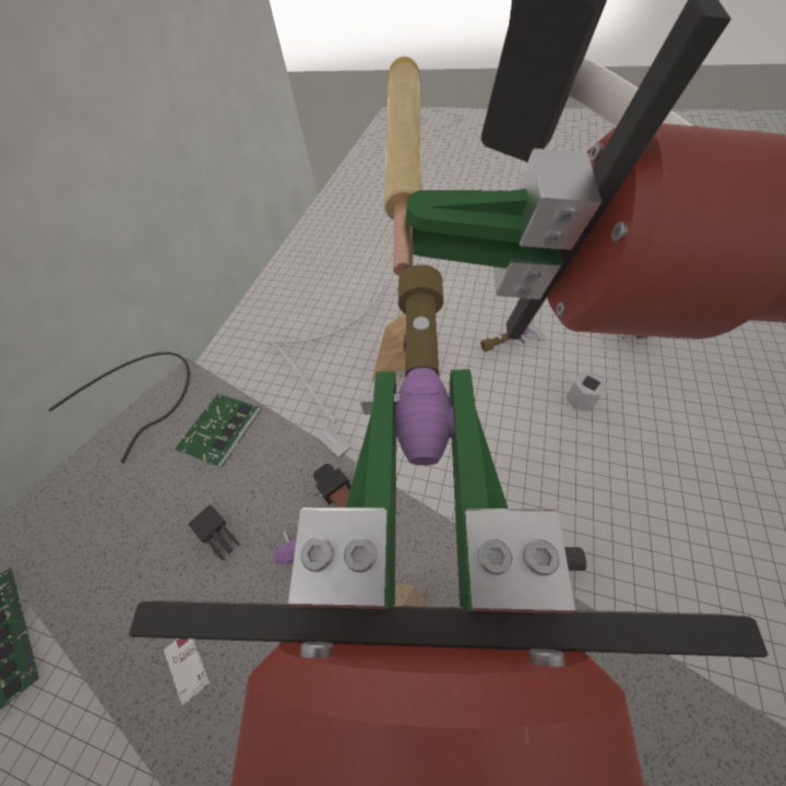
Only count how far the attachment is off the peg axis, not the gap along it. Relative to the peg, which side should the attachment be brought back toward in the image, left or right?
Left

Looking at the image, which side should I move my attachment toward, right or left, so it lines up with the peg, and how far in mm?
Left, 5.2 mm

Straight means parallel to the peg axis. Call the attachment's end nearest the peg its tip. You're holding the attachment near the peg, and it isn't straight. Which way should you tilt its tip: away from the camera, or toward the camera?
toward

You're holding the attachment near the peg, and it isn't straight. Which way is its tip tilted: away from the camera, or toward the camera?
away

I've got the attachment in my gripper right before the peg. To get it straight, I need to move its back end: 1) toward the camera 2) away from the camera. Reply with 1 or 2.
2
